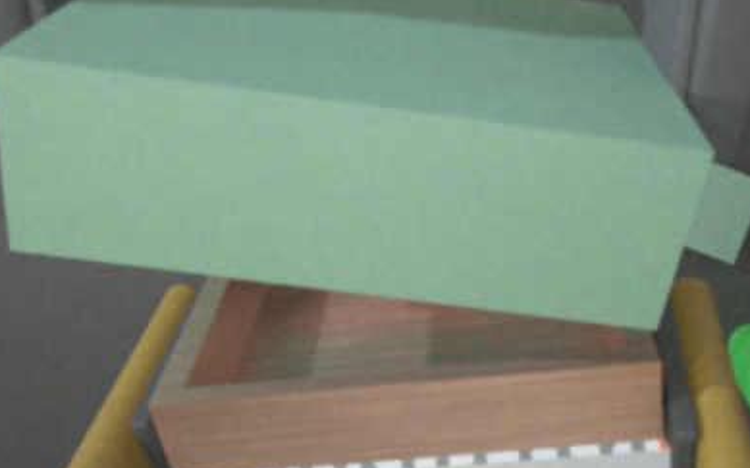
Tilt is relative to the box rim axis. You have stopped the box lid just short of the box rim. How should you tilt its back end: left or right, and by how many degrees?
Left, 15.0°
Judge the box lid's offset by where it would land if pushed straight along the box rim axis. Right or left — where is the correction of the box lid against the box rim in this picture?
Right
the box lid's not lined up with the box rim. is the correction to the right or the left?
to the right
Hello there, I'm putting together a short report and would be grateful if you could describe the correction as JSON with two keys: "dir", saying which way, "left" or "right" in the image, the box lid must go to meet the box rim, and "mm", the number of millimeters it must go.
{"dir": "right", "mm": 2.9}
